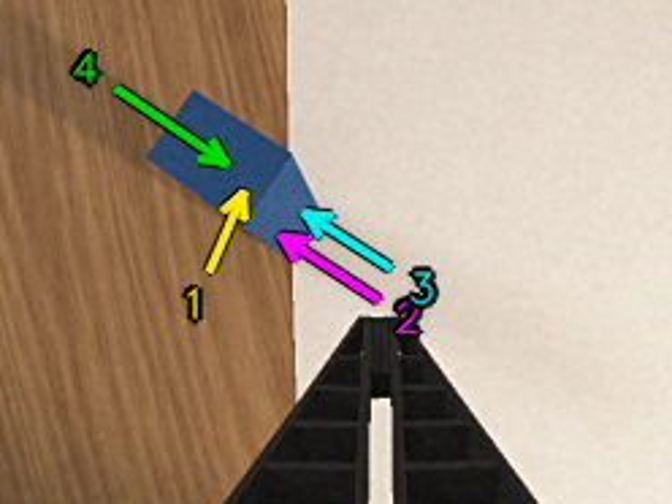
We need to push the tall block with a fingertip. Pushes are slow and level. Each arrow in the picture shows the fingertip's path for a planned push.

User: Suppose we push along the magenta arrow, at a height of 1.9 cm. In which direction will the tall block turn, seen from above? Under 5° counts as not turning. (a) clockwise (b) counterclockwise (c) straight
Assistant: a
